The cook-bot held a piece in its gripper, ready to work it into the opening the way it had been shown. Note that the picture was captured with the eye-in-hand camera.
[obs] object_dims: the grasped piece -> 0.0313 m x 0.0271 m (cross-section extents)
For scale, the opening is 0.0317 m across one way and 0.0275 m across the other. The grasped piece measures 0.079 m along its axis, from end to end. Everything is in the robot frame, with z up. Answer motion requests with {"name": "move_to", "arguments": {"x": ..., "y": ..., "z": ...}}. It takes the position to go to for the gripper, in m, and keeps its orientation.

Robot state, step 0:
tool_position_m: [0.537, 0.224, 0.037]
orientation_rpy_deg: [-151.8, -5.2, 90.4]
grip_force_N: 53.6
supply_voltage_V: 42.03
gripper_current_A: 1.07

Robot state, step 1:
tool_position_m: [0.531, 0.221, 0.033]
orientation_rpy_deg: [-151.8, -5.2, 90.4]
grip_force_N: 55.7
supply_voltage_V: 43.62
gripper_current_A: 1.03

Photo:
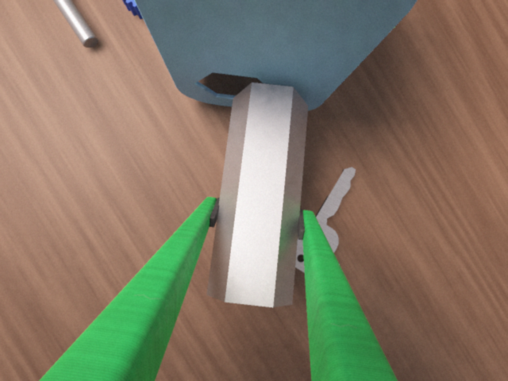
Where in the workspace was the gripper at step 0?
[0.537, 0.224, 0.037]
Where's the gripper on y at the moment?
0.221 m
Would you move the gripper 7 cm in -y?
{"name": "move_to", "arguments": {"x": 0.531, "y": 0.151, "z": 0.033}}
